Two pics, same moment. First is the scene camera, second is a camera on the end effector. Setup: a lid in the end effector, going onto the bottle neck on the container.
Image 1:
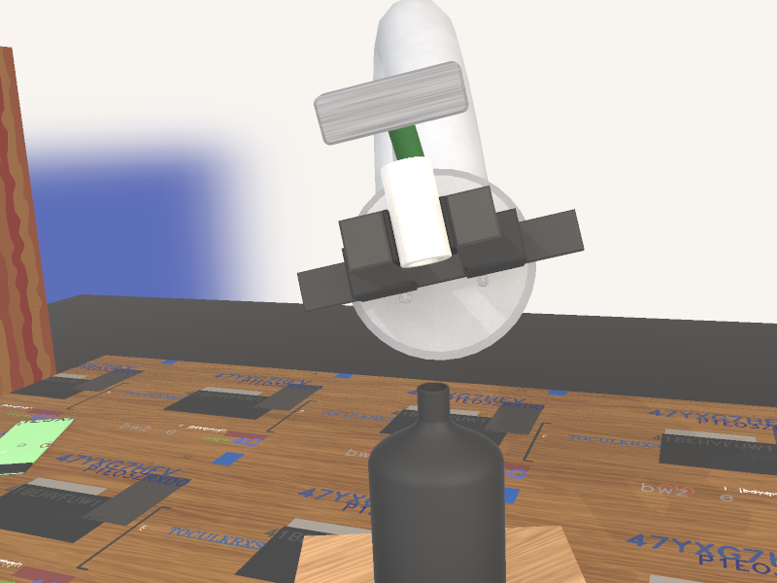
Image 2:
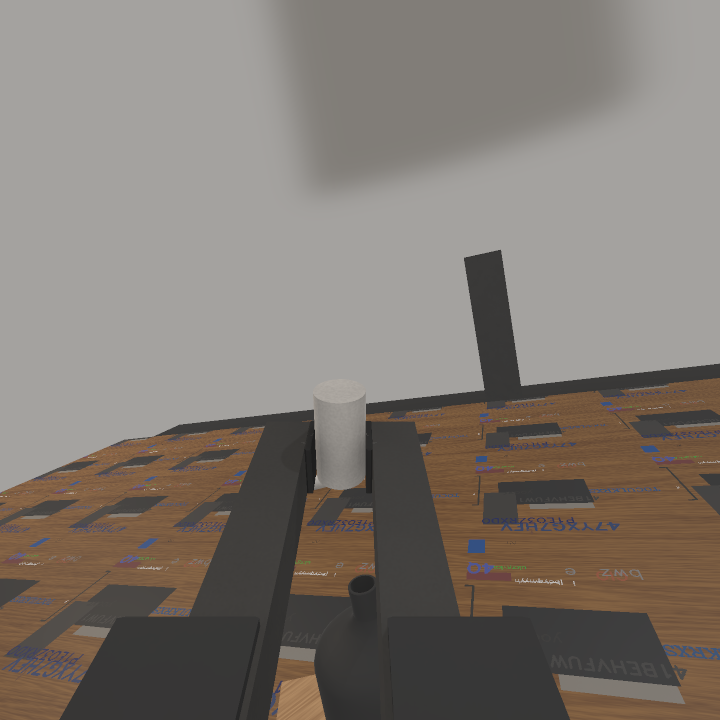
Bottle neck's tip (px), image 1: [433, 387]
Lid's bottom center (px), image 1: [426, 261]
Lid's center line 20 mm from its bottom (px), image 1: [412, 198]
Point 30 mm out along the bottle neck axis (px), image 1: [429, 293]
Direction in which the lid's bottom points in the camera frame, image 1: [0.21, 0.97, -0.09]
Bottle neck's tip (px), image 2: [362, 584]
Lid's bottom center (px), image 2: [341, 474]
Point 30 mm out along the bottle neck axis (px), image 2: [345, 501]
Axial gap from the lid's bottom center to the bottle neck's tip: 39.6 mm
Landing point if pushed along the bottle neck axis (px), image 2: [364, 584]
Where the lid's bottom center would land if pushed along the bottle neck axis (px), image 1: [431, 386]
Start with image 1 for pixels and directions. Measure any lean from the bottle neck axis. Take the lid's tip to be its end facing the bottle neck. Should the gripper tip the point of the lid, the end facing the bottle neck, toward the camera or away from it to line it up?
Away from it
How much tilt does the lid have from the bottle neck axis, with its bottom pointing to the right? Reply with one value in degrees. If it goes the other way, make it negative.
+10
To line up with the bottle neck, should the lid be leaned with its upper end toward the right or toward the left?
Its upper end should be leaned toward the right.
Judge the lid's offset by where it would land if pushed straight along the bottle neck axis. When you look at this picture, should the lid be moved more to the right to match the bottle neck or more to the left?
right
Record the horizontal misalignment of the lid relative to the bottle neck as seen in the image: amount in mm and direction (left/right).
0.6 mm left
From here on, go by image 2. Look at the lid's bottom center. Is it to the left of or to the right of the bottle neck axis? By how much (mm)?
0.6 mm right
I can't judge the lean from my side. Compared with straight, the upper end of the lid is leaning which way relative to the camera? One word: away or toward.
toward
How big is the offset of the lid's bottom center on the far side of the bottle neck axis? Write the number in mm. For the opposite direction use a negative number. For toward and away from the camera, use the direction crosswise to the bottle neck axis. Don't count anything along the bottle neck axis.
-0.4
